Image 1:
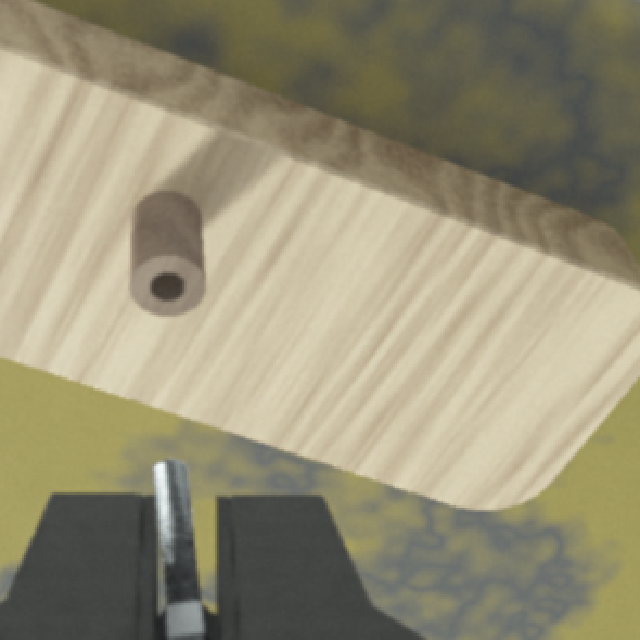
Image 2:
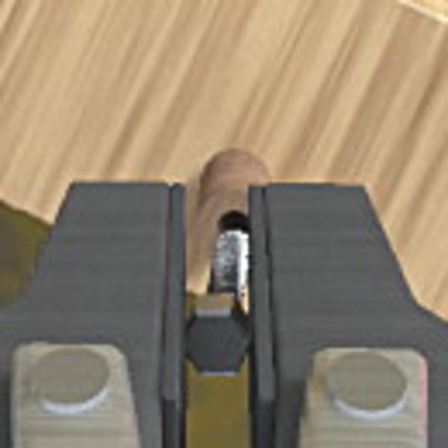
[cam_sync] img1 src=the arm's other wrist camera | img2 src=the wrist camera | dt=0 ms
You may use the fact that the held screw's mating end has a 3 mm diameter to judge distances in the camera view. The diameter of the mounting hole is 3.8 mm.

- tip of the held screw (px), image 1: (170, 468)
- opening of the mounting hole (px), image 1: (167, 286)
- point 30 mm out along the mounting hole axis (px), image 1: (172, 529)
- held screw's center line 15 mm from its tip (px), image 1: (185, 620)
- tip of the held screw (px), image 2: (233, 247)
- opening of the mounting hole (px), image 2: (235, 228)
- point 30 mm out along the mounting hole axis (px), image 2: (232, 393)
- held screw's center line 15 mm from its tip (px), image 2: (219, 325)
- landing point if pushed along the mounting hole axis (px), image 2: (234, 168)
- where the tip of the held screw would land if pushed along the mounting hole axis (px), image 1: (168, 333)
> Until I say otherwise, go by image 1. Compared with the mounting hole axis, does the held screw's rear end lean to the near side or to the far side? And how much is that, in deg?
far side, 3°
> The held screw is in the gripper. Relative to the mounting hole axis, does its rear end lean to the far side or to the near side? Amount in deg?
far side, 3°
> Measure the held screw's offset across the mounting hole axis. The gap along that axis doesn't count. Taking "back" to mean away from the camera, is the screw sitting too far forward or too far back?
too far back
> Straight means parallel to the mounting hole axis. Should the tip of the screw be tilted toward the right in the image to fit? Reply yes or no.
yes
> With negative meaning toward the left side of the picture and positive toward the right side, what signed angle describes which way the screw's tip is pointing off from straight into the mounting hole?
-4°
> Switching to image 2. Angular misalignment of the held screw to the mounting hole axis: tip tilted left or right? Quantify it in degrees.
right, 4°
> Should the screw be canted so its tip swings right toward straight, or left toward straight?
Left
